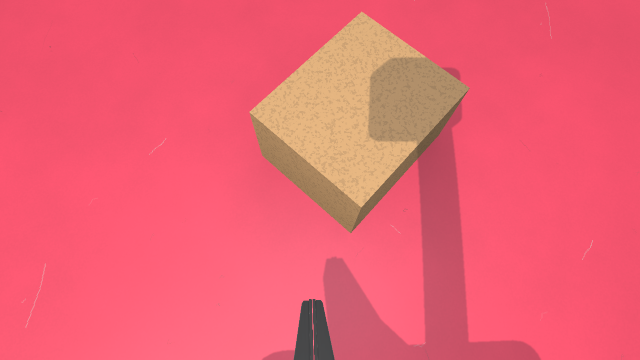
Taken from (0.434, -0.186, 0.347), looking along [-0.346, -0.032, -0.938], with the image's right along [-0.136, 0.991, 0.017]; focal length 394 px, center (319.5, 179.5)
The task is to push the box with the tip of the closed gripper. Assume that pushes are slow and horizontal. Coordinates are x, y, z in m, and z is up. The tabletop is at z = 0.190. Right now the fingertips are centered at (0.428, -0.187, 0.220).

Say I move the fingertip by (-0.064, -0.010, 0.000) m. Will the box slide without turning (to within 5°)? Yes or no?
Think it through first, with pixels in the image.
The push goes from (312, 306) to (309, 120).
In the image, it goes mostly up.
The center of mass is at (356, 125). Projected to the push's height, it's at (359, 110).
The push's line passes left of the center of mass.
Pushing up, left of the center of mass, turns it clockwise.
Answer: No

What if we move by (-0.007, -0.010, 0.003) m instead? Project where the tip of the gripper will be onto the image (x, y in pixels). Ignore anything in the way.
(283, 278)

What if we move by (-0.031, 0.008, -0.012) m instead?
(346, 224)

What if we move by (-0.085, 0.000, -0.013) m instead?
(341, 93)
